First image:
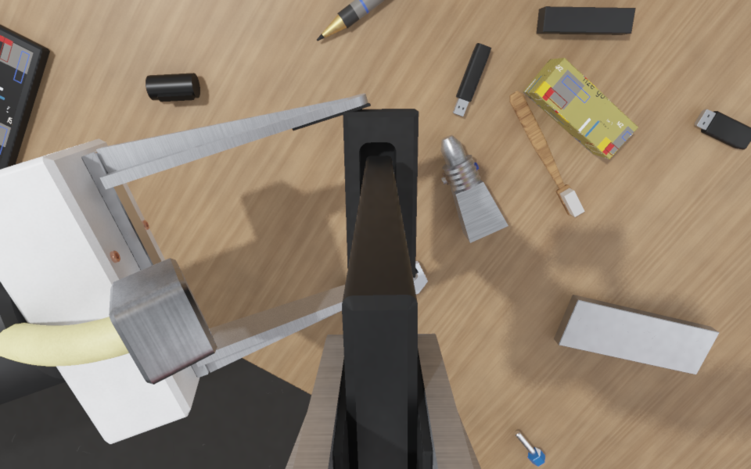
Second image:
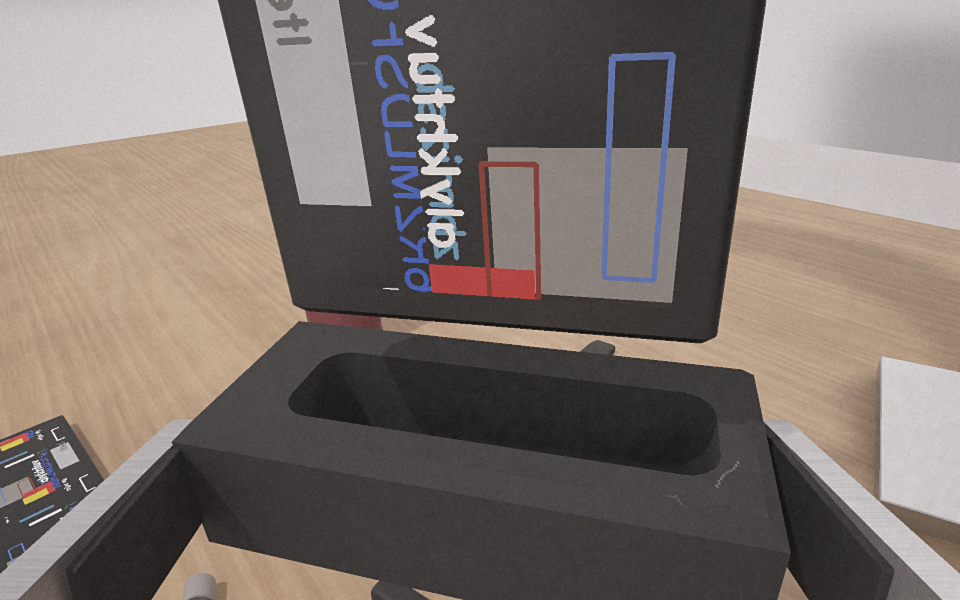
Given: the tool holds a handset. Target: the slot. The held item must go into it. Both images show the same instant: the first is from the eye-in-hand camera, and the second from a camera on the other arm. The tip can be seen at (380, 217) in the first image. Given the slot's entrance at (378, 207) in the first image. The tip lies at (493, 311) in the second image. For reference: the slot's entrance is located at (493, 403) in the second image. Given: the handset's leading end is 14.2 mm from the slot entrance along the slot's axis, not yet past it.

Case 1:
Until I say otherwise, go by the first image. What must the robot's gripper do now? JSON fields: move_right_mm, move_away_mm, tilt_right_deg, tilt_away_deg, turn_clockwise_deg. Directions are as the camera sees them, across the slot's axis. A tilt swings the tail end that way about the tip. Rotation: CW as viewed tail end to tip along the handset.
{"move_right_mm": -0.5, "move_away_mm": -0.5, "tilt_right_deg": 1, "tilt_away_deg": 1, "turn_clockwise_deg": 1}
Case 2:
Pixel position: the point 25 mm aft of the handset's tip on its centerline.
(380, 236)
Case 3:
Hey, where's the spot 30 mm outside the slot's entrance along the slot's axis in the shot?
(379, 228)
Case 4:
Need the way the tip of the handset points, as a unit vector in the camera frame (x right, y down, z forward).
[0.01, -0.30, 0.95]
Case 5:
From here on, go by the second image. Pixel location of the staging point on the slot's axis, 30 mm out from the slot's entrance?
(483, 191)
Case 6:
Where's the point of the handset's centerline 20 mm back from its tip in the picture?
(483, 153)
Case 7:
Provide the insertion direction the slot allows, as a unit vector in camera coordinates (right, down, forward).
[0.05, 0.88, 0.47]
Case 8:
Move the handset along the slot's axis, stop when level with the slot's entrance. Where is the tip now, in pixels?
(497, 401)
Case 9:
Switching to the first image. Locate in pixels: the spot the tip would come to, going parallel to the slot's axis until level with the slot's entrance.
(379, 208)
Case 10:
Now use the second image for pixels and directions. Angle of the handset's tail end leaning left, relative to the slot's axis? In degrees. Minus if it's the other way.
1
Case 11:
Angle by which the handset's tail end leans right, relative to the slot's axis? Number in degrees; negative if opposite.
-1
